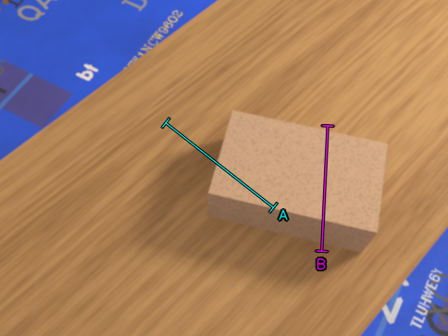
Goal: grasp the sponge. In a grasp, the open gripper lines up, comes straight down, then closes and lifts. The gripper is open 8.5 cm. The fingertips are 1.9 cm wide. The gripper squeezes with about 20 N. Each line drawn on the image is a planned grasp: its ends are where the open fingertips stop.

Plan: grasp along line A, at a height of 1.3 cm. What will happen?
A finger hits the sponge on the way in.
